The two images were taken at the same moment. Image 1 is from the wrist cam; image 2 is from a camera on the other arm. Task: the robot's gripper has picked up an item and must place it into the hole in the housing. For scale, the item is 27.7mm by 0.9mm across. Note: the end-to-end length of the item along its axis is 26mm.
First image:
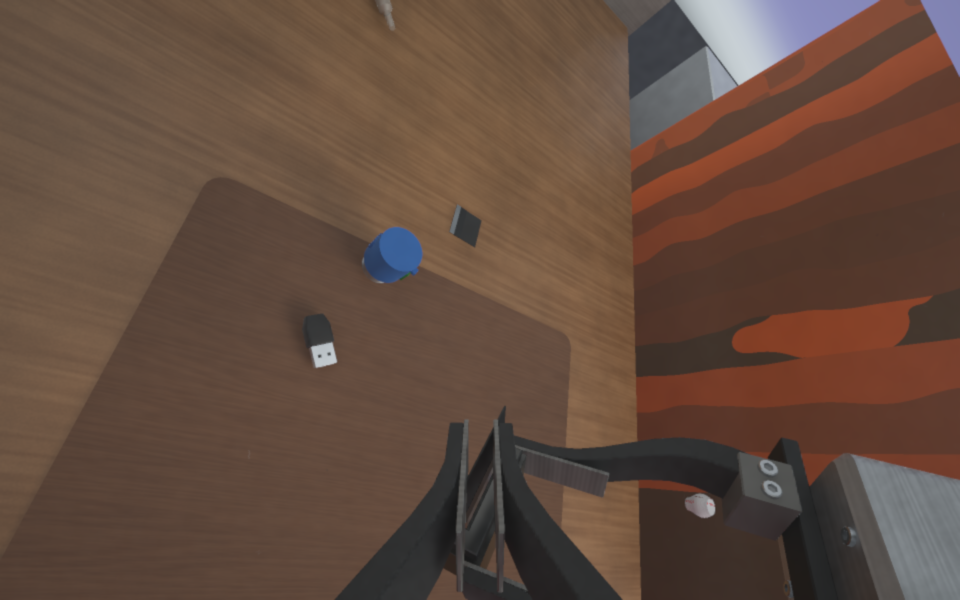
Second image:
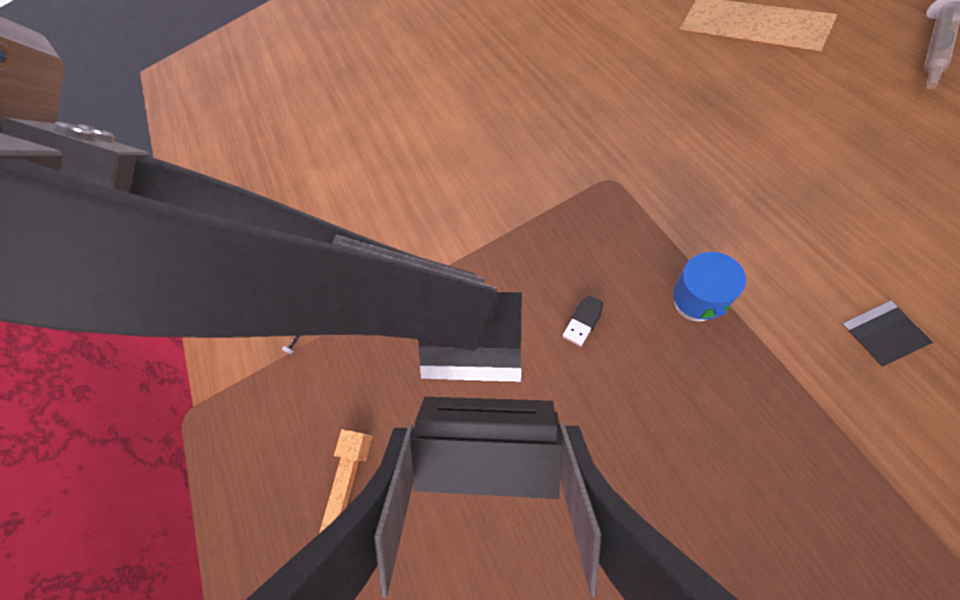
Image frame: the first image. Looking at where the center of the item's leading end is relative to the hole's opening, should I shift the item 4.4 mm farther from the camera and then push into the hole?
Yes. It's already straight, so go ahead.
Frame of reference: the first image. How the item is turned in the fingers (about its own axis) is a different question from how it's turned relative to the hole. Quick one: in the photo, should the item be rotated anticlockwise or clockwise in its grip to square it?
It should be rotated anticlockwise in its grip.
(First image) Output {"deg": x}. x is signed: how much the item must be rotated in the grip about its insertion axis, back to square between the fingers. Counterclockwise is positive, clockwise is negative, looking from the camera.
{"deg": 25}
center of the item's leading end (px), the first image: (484,486)
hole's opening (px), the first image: (485,489)
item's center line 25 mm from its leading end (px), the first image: (486,443)
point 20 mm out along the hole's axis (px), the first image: (485,459)
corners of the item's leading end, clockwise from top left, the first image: (500,450), (502,451), (466,527), (464,526)
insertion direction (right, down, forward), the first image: [0.00, 0.77, 0.63]
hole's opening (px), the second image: (486,410)
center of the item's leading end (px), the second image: (470,379)
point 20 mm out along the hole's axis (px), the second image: (484,347)
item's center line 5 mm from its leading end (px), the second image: (469,363)
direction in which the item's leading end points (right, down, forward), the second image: [0.02, 0.94, 0.35]
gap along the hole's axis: 11.1 mm
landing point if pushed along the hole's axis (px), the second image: (471,412)
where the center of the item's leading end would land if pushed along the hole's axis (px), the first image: (484,502)
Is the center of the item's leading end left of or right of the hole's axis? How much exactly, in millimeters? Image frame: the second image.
left, 4.2 mm
